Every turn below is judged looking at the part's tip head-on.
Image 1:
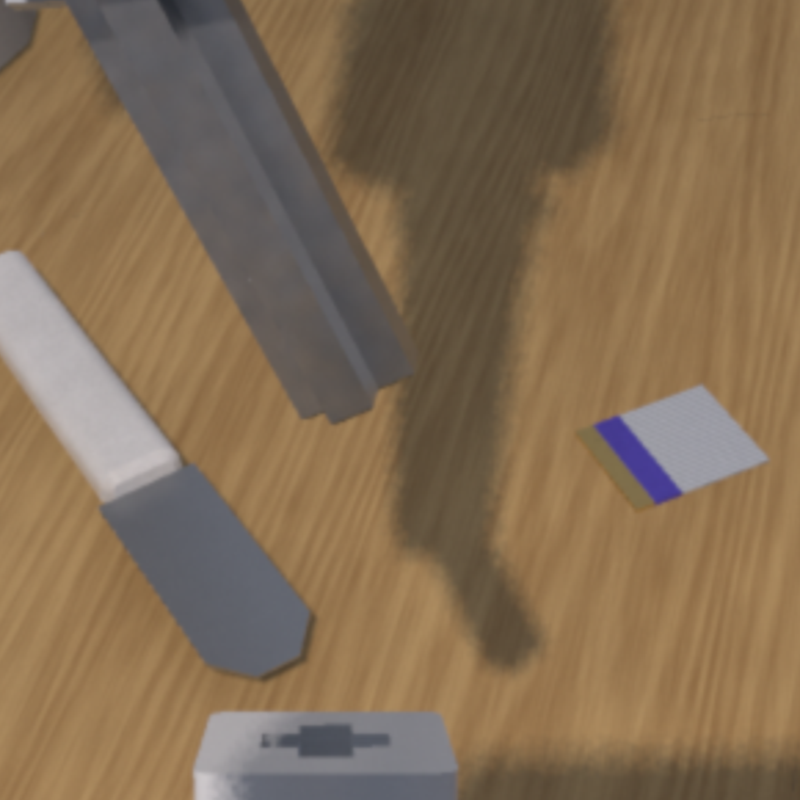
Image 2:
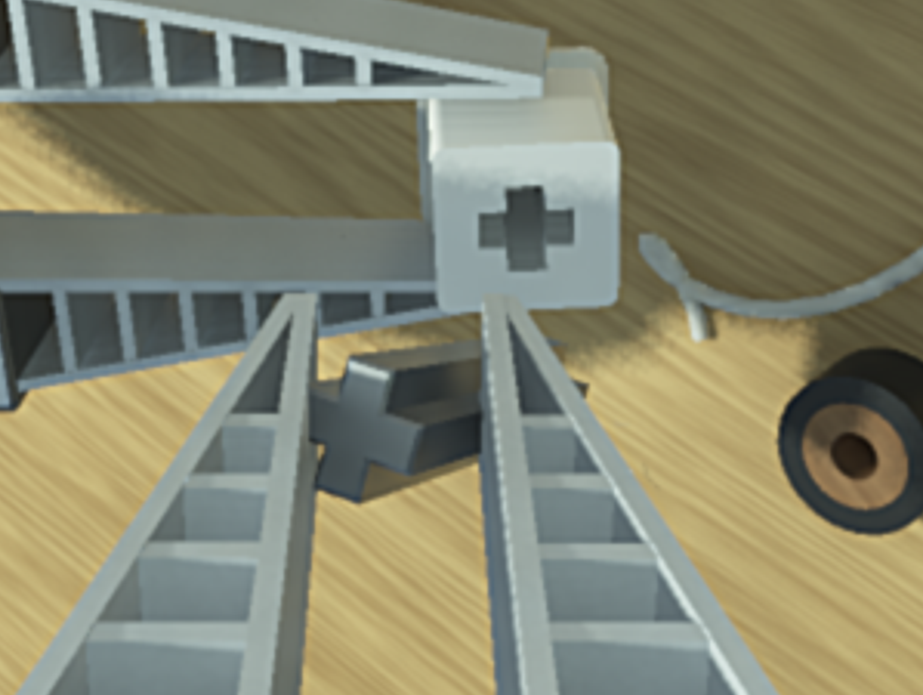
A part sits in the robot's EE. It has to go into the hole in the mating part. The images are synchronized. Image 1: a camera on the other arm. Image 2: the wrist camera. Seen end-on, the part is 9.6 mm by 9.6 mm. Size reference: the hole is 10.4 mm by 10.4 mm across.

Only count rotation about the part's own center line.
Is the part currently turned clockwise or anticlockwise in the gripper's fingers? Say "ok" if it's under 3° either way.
Anticlockwise
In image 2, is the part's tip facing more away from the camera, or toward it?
Away
